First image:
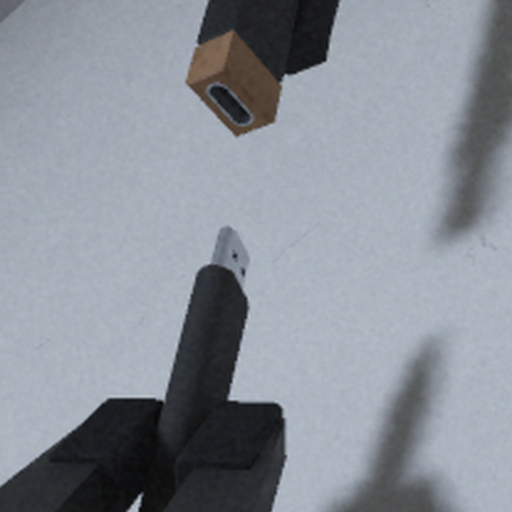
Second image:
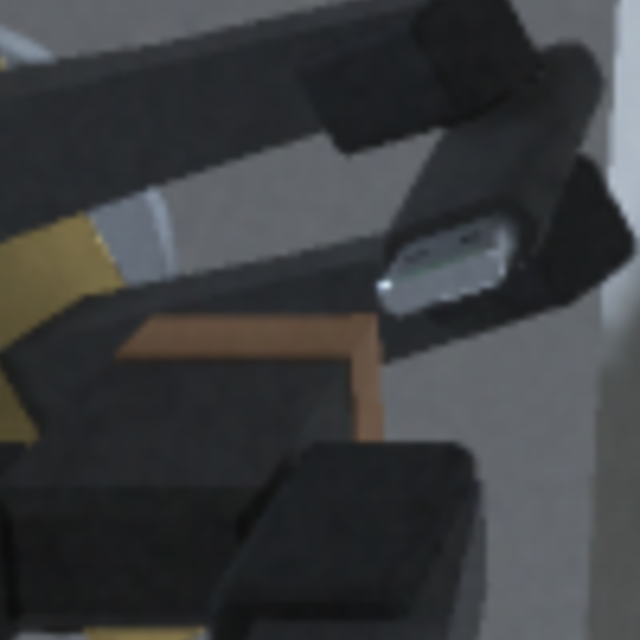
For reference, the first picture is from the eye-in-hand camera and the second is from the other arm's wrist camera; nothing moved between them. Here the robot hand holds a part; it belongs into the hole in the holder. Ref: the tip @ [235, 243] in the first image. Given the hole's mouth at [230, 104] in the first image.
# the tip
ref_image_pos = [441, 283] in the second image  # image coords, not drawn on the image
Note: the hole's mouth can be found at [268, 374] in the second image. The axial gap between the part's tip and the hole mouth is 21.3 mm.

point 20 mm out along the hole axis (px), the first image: [206, 211]
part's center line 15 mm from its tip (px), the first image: [211, 339]
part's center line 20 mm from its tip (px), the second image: [489, 183]
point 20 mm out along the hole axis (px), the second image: [338, 281]
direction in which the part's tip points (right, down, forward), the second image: [-0.02, 0.43, -0.90]
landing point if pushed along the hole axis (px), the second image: [379, 383]
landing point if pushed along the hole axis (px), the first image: [257, 129]
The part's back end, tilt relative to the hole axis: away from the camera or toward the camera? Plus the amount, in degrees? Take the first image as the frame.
away, 4°
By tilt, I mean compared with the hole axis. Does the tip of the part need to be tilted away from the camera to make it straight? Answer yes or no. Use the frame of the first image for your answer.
yes
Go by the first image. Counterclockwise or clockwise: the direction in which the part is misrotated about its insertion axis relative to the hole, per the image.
clockwise
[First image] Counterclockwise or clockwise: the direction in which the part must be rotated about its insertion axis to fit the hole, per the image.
counterclockwise
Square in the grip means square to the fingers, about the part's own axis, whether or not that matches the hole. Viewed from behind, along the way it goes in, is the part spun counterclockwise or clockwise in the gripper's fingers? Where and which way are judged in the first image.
counterclockwise
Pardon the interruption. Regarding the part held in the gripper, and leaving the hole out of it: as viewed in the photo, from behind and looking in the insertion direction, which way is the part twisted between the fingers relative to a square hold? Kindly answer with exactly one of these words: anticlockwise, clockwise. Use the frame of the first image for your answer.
anticlockwise
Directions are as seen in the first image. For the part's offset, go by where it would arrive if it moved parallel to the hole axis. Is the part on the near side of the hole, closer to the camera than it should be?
No
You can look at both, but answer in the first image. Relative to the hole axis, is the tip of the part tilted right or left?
right
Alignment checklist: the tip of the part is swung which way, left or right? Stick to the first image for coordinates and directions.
right
